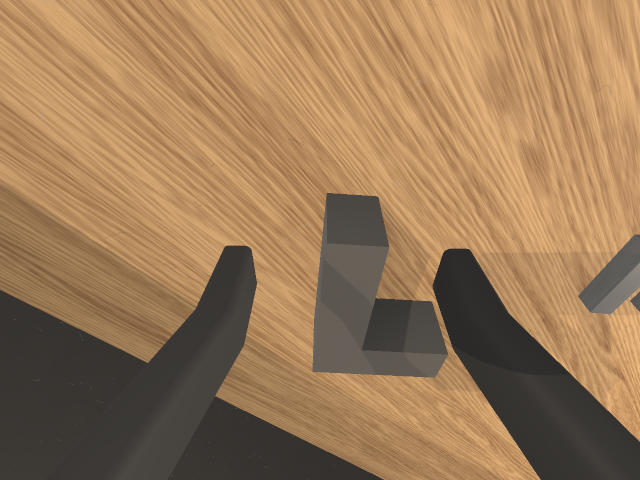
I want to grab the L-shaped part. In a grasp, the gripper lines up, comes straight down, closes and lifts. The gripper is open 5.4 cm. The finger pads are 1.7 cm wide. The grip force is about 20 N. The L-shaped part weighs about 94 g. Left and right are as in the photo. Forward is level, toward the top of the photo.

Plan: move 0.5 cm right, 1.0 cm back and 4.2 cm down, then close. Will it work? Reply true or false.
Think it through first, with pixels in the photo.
Open fingertips: [285, 214] and [417, 215]
Their height above the table: 1.5 cm
Way in: clear.
The fingers overlap it by 1.9 cm from their tips.
Width at the pads: 2.2 cm
Once gripped, the pads press on it head-on.
Weight: about 94 g
Center of mass: [360, 307], 5.5 cm horizontally from the middle of where it's gripped
The pads can hold that.
Answer: true
